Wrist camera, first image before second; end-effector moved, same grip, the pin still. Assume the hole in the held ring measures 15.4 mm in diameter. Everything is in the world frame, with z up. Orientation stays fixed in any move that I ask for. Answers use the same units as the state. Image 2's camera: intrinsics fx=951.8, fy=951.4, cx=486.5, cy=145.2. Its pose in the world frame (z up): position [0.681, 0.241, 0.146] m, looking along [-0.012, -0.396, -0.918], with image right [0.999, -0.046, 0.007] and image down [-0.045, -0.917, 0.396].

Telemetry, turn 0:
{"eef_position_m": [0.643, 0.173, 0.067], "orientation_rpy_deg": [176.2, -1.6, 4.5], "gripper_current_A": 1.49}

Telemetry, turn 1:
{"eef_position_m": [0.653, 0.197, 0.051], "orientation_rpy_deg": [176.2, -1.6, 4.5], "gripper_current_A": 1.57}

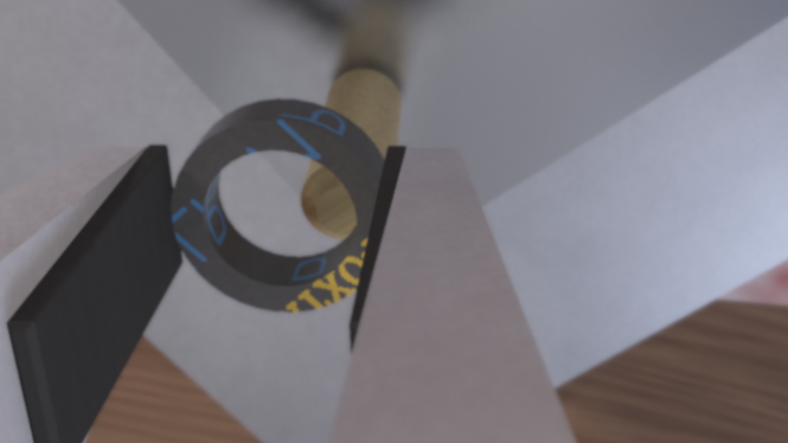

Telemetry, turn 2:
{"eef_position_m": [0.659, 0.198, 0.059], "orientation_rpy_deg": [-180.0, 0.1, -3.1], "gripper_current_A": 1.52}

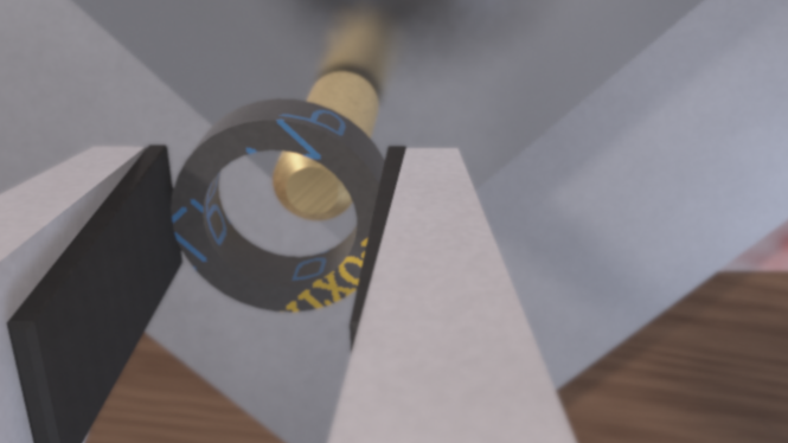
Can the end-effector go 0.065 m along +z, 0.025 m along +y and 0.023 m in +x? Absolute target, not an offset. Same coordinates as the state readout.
[0.682, 0.223, 0.124]
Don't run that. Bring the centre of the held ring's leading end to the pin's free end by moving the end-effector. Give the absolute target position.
[0.659, 0.192, 0.047]
